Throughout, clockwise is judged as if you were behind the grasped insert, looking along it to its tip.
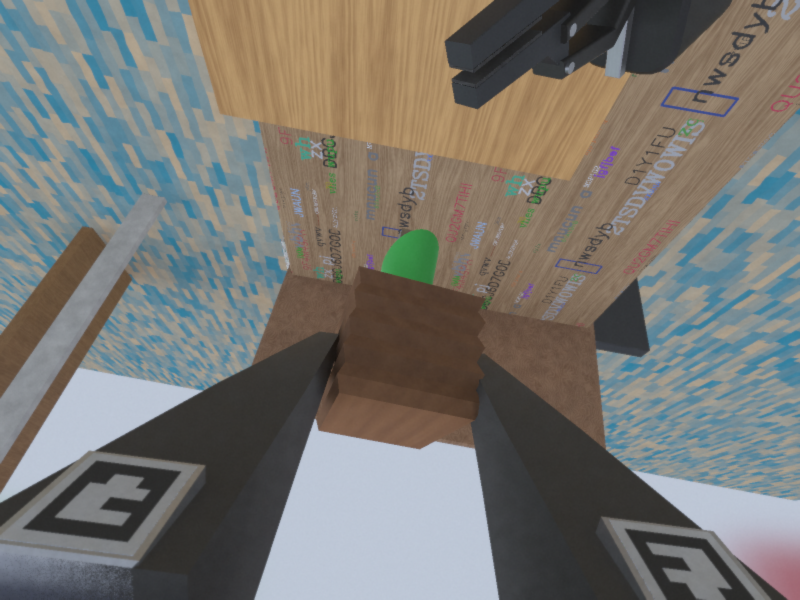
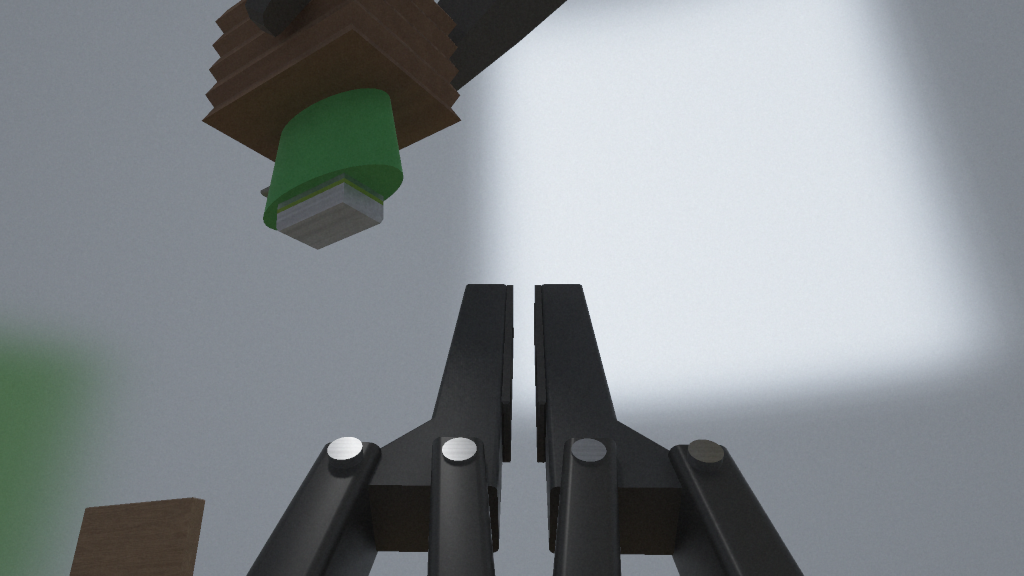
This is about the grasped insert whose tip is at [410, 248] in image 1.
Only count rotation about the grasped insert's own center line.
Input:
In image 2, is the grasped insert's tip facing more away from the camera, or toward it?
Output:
Toward
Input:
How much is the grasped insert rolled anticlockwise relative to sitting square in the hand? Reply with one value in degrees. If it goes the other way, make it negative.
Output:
-11
